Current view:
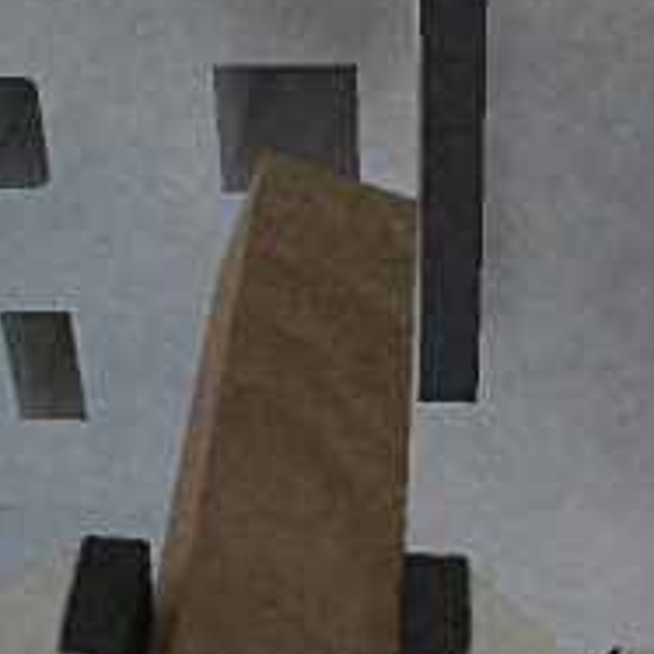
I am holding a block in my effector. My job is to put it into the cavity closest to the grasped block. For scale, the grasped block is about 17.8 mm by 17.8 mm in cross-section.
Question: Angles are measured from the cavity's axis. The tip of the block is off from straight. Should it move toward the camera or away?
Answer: away

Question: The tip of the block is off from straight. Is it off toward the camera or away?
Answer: toward

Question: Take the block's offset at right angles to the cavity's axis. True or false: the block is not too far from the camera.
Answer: True

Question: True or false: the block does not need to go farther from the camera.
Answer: False

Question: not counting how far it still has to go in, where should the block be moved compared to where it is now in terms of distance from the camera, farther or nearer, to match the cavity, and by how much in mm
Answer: farther, 1.5 mm

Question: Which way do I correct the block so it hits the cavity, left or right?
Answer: left

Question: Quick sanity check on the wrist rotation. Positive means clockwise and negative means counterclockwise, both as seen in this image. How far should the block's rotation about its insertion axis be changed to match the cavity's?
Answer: -21°

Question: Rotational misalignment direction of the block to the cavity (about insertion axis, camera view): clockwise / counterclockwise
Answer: clockwise
